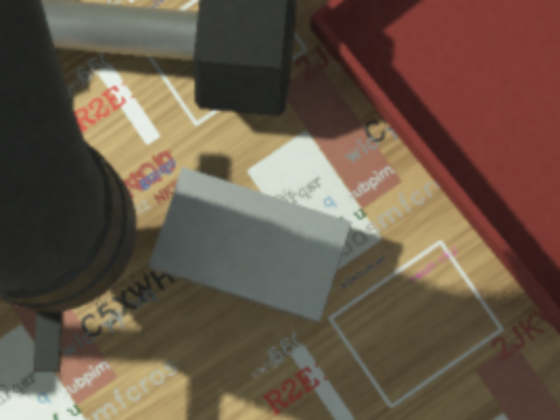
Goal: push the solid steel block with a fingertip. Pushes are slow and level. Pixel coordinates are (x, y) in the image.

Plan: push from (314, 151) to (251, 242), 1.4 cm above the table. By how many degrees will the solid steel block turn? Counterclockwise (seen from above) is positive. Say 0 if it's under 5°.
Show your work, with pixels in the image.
In the image, it goes mostly down.
The center of mass is at (251, 246).
The push's line passes through the center of mass.
Pushing down, through the center of mass, slides it with almost no turn.
Answer: 0
